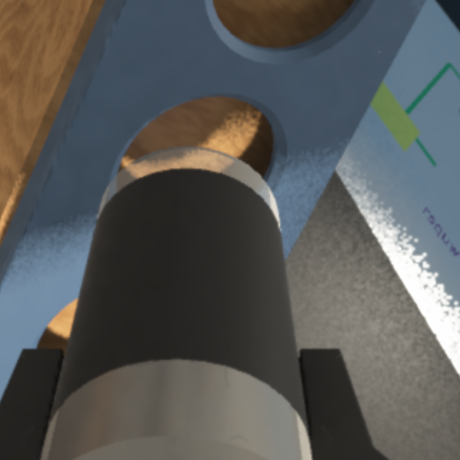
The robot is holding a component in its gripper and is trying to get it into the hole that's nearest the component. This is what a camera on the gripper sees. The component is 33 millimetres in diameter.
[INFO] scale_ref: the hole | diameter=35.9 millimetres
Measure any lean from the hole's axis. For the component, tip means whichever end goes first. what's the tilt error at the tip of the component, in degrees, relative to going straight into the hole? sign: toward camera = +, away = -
-9°
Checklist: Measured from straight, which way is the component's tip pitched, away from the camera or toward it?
The tip is pitched 9° away from the camera.
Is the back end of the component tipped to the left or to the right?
left
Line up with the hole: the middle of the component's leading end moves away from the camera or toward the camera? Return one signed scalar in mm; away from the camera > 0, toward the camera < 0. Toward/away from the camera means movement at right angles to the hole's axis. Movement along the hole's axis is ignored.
5.9
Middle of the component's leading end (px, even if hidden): [189, 213]
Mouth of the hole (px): [202, 174]
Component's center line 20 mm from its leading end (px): [184, 307]
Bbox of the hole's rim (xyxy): [117, 101, 279, 242]
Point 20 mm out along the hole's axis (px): [236, 247]
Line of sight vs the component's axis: 42°
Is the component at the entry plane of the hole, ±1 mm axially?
No
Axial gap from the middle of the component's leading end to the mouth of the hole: 13.3 mm
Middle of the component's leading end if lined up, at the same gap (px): [223, 220]
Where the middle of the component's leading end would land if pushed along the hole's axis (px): [169, 167]
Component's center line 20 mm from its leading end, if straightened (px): [226, 305]
